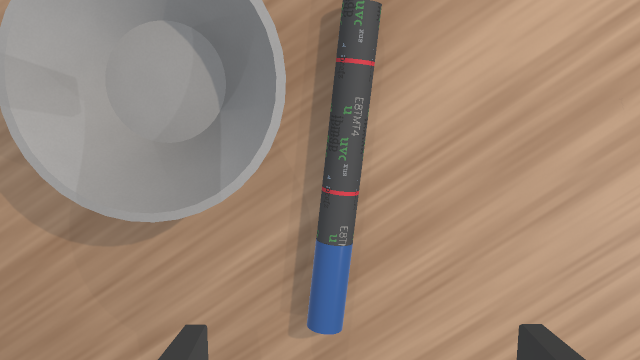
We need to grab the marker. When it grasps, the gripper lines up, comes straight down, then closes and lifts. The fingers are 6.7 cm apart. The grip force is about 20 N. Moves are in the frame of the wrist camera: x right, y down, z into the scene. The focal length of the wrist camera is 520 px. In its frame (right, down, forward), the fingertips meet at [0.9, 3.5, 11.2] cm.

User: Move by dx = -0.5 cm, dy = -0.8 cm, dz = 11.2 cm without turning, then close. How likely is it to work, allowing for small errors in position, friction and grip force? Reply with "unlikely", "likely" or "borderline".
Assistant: borderline
